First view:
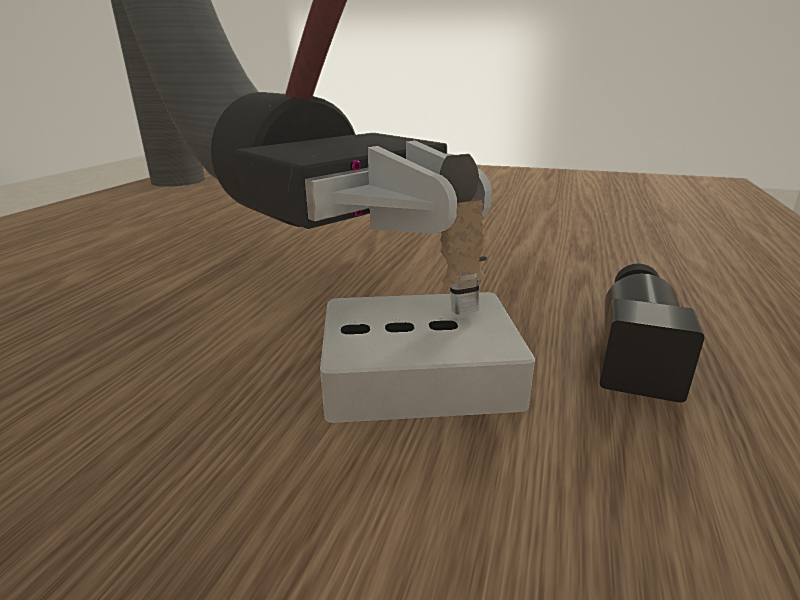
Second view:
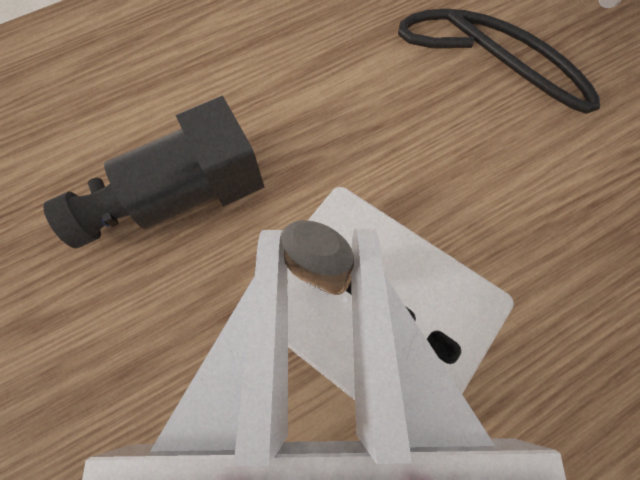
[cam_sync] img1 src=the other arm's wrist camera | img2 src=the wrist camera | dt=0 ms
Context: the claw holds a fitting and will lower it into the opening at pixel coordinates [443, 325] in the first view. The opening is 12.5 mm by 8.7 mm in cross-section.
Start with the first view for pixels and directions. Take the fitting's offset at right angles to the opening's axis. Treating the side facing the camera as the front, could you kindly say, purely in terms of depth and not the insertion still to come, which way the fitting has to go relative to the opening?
Toward the front

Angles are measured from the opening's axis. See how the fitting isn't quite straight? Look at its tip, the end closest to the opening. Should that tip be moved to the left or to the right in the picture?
Left

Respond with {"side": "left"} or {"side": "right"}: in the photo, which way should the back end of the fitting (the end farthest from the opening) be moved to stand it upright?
{"side": "right"}

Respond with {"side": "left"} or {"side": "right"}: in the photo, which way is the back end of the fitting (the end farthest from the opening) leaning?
{"side": "left"}

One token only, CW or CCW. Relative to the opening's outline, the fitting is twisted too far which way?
CCW

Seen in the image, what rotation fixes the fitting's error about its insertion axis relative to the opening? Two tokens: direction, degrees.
clockwise 11.8

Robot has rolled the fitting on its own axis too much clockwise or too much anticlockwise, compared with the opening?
anticlockwise

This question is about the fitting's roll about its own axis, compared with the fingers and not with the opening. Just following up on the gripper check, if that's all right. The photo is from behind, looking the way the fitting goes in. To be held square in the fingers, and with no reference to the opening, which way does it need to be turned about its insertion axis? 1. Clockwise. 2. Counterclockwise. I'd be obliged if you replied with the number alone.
2

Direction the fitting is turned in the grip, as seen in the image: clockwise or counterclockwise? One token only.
clockwise

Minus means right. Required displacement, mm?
9 mm

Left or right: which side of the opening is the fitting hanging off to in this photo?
right

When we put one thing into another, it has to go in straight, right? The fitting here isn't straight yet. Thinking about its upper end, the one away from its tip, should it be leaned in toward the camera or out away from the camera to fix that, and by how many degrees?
In toward the camera, 5.8 degrees.

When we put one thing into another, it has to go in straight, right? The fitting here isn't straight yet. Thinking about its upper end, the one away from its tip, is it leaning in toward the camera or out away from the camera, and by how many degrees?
Out away from the camera, 5.8 degrees.
